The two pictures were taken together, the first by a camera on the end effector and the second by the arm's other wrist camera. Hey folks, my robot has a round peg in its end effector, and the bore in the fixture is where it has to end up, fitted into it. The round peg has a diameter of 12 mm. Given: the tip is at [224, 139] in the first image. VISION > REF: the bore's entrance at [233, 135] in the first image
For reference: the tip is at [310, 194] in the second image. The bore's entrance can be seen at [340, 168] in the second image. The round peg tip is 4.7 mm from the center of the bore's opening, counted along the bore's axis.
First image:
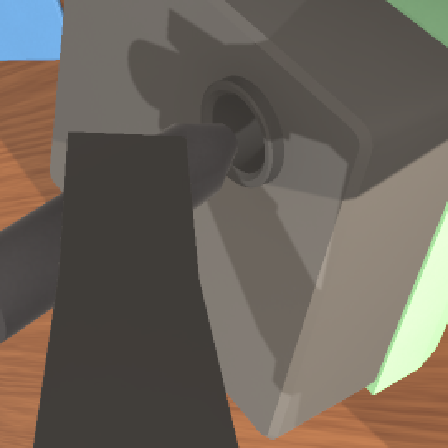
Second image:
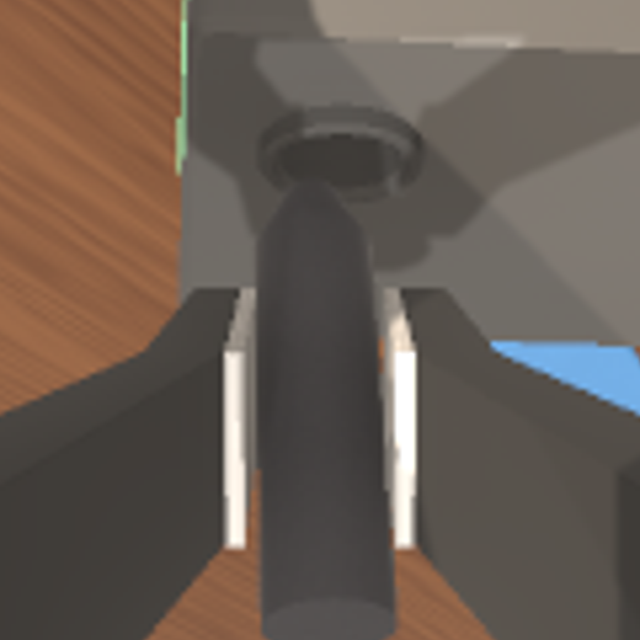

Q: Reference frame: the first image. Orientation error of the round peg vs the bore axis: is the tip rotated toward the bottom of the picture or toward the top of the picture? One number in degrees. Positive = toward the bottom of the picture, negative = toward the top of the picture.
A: -9
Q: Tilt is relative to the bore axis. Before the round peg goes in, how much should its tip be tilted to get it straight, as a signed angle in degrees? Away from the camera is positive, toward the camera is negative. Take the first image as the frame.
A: -6°
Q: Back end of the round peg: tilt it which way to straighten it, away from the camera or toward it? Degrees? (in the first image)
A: Away from the camera, 6°
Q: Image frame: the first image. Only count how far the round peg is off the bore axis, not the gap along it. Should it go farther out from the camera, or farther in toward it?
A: Farther out from the camera, 4.5 mm.
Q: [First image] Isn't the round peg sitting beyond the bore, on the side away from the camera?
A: No
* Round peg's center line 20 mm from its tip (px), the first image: [129, 201]
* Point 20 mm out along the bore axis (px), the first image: [126, 177]
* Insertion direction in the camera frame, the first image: [0.83, -0.28, 0.49]
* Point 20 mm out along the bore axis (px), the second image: [341, 343]
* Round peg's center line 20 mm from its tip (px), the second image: [317, 358]
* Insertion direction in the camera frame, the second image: [0.00, -0.91, 0.42]
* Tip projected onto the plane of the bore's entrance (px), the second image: [310, 154]
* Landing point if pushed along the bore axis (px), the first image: [248, 129]
